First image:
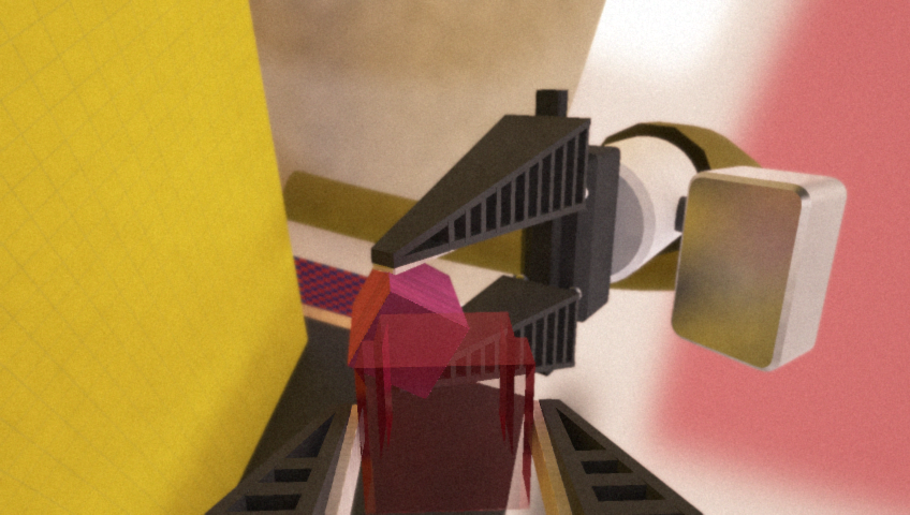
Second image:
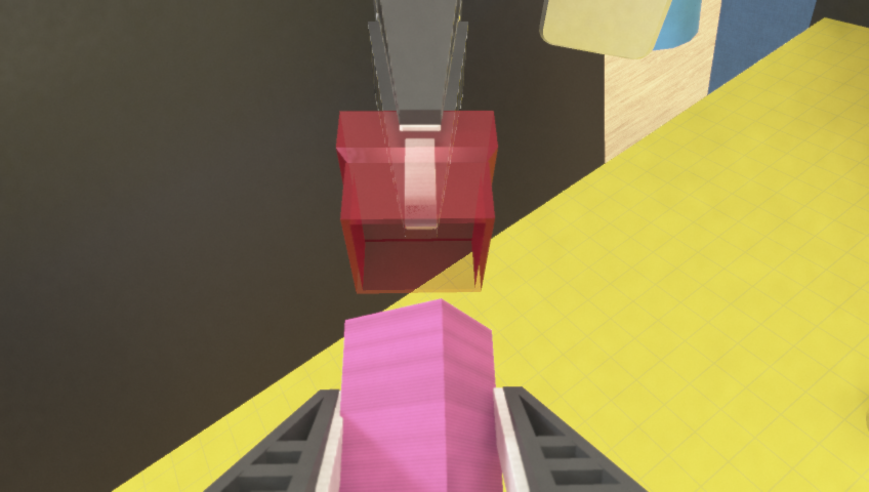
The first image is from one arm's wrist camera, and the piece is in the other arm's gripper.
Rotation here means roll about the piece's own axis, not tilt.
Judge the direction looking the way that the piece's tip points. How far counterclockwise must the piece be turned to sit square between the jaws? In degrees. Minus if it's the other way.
-31

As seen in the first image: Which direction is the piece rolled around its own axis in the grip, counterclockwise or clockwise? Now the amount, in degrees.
clockwise, 31 degrees

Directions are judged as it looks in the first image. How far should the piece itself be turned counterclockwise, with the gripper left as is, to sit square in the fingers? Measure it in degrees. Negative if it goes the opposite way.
+31

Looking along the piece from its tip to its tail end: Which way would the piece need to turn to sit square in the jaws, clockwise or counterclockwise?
counterclockwise
